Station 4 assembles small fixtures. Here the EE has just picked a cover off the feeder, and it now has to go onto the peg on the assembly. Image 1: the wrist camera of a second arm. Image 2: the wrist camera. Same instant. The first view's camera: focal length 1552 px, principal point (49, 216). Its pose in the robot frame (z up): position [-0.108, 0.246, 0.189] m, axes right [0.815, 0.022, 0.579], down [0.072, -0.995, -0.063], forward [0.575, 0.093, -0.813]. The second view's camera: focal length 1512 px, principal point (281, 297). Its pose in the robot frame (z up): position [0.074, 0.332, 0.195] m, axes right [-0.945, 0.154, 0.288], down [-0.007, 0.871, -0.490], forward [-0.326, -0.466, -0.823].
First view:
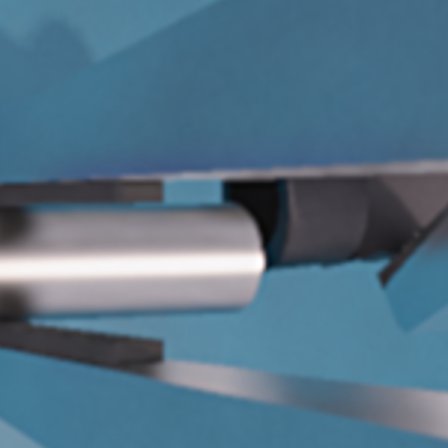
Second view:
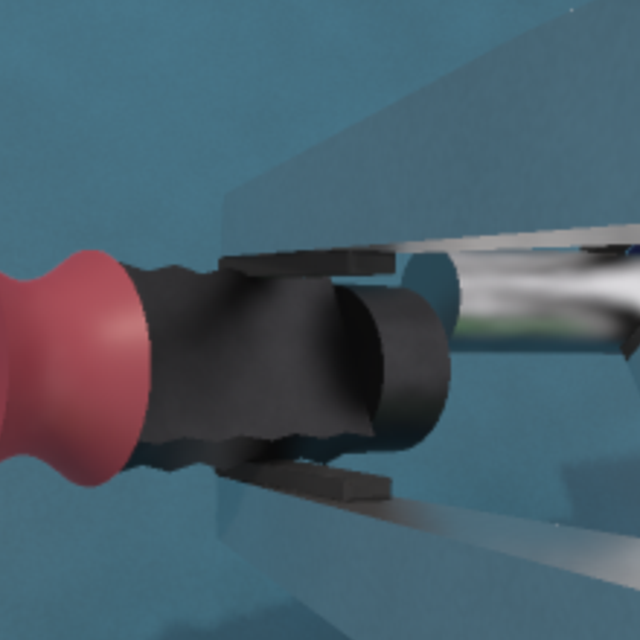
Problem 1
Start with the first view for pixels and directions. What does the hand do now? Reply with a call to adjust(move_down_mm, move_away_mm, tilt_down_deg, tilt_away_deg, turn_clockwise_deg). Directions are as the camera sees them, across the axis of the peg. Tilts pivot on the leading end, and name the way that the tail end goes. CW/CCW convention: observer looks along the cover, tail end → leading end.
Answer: adjust(7.1, -2.9, 4, 8, 0)
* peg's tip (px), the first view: (230, 258)
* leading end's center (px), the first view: (253, 193)
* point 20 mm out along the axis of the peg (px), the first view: (378, 254)
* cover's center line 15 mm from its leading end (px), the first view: (371, 182)
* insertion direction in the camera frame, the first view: [-0.90, 0.01, -0.44]
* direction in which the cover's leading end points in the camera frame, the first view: [-0.94, 0.09, -0.32]
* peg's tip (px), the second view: (428, 298)
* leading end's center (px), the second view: (394, 368)
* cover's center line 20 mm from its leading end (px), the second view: (243, 368)
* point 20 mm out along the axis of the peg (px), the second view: (267, 294)
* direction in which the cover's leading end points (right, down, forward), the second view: [0.79, 0.03, 0.61]
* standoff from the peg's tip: 5.1 mm
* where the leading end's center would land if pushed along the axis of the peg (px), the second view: (434, 368)
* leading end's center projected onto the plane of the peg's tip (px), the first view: (214, 193)
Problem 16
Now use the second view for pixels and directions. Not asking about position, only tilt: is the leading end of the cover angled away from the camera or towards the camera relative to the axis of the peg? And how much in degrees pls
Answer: 9° away
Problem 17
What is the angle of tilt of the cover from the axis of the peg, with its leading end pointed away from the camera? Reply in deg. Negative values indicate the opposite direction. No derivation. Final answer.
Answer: 9
